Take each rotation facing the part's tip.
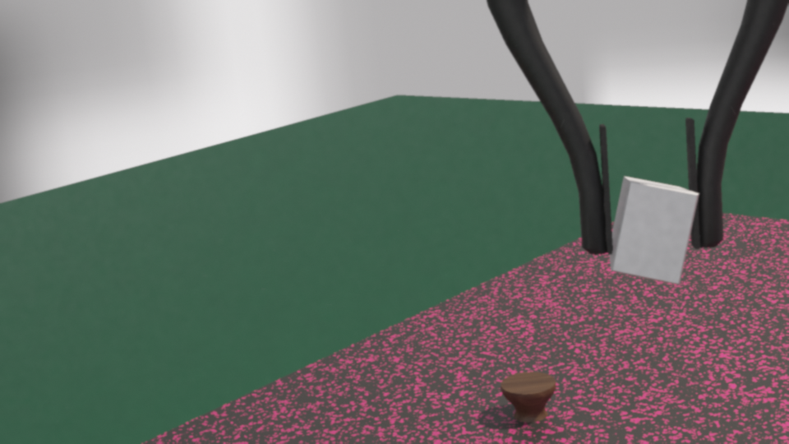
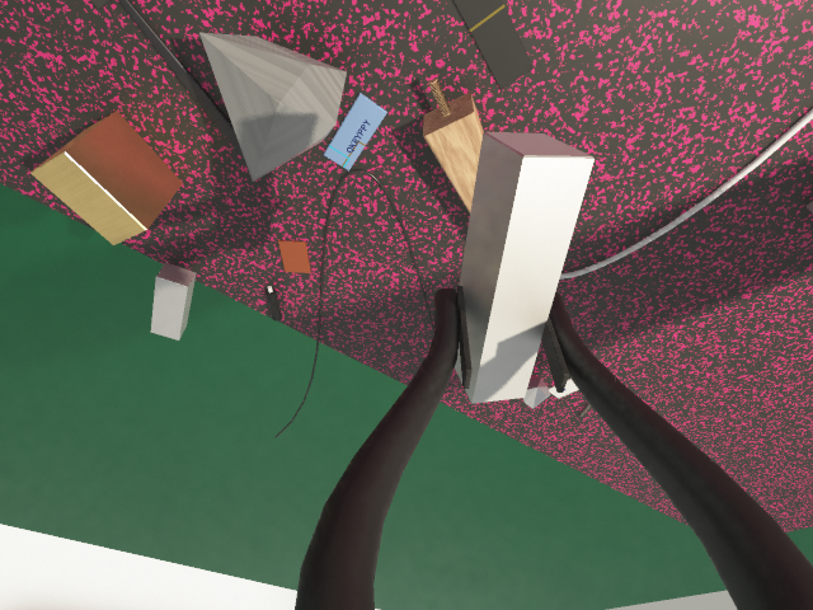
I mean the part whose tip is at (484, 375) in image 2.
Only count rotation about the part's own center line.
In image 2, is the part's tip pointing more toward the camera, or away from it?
away
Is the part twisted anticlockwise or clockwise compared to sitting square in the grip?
clockwise
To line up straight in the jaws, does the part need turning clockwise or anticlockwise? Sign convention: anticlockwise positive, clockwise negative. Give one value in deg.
14.9
